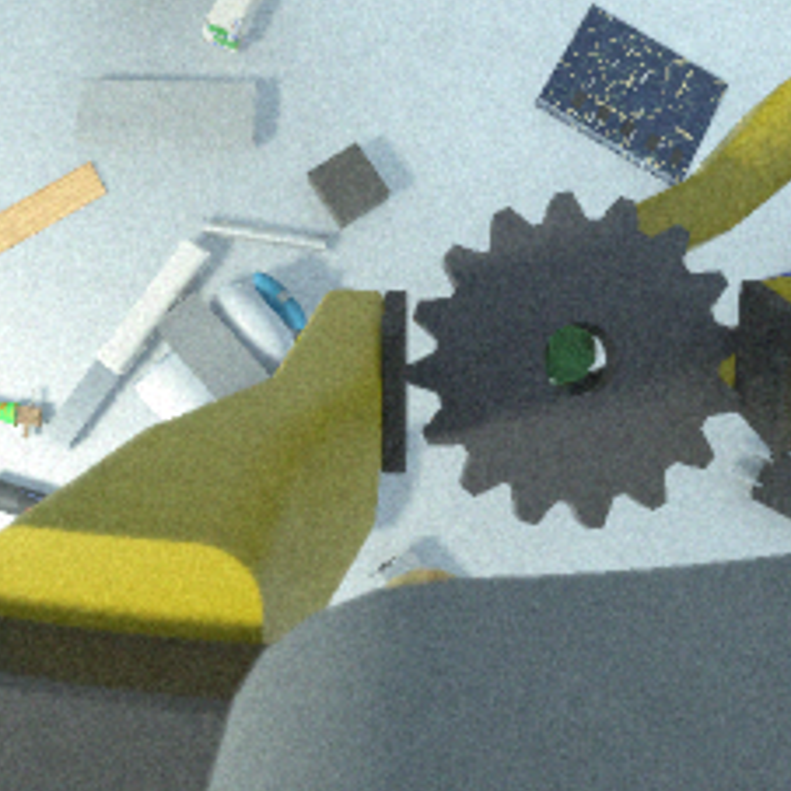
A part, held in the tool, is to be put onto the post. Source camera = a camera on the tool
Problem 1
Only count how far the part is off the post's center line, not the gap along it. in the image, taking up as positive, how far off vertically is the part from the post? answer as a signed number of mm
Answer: -1.5 mm
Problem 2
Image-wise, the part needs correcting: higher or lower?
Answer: Higher
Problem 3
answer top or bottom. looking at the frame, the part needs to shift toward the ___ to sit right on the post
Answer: top
